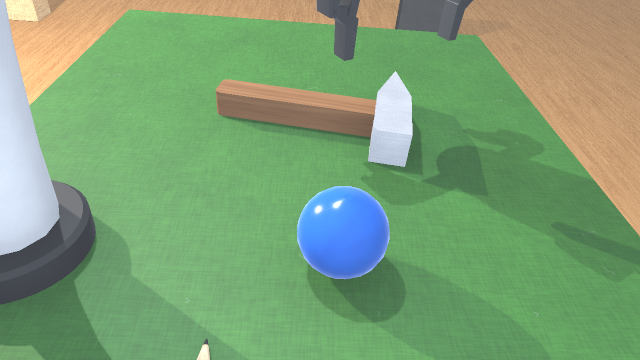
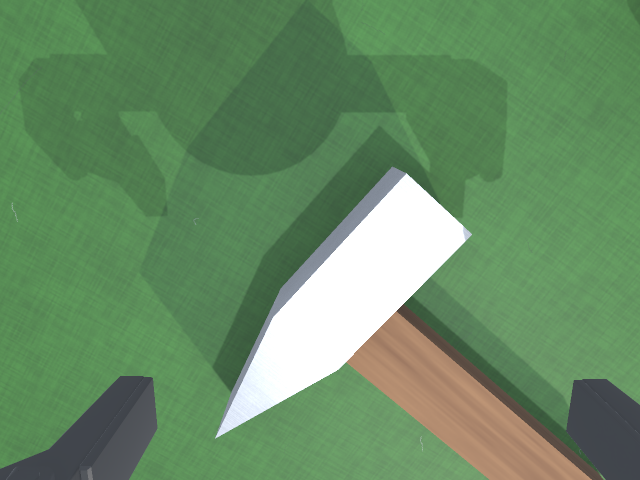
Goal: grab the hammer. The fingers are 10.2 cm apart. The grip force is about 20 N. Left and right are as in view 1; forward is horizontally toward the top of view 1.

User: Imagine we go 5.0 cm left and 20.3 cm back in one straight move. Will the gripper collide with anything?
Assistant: No.
